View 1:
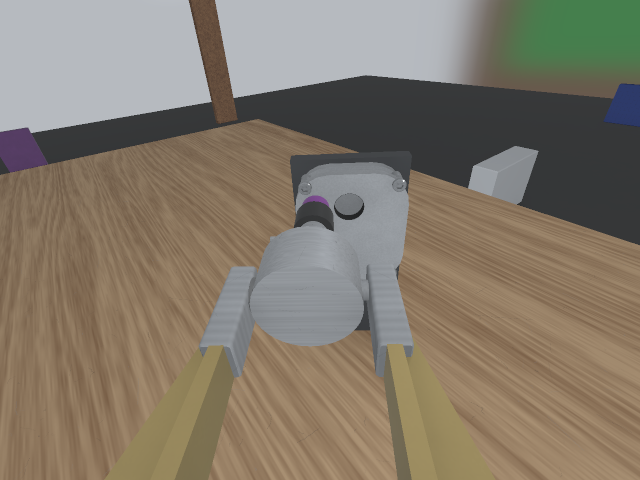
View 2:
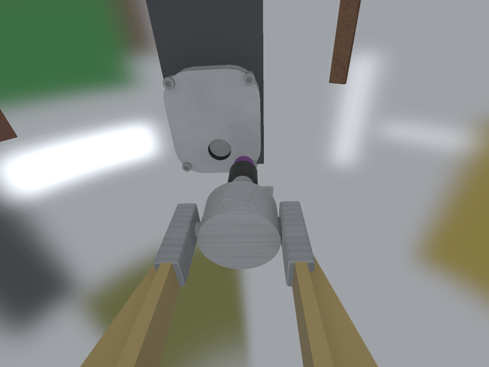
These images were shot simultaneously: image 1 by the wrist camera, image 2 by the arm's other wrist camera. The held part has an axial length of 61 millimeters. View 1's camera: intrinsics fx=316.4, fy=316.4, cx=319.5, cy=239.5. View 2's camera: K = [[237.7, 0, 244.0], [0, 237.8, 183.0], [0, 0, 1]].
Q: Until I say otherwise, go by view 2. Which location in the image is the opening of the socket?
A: (219, 150)
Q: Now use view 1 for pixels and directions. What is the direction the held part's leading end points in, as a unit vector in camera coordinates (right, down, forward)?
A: [0.03, -0.56, 0.83]
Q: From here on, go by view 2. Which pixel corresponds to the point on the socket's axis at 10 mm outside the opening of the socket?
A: (217, 157)
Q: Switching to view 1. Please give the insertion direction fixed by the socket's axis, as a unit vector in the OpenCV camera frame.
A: [0.03, -0.56, 0.83]
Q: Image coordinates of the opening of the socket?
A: (349, 207)
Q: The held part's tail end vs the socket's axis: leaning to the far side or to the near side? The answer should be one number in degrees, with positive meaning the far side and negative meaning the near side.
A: 0
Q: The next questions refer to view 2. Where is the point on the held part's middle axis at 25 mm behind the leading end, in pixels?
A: (242, 188)
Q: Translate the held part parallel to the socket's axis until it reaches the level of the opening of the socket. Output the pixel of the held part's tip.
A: (244, 157)
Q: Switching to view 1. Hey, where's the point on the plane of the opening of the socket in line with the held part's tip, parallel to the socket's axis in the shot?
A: (316, 197)
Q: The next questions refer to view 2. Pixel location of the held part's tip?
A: (243, 164)
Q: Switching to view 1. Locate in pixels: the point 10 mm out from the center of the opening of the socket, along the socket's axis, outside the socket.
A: (350, 217)
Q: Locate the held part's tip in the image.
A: (315, 207)
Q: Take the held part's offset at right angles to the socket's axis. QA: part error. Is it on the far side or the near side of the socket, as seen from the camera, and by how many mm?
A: Near side, 5.2 mm
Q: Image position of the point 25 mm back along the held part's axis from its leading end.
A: (312, 238)
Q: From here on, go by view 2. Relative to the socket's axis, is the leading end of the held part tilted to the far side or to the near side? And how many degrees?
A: 0°
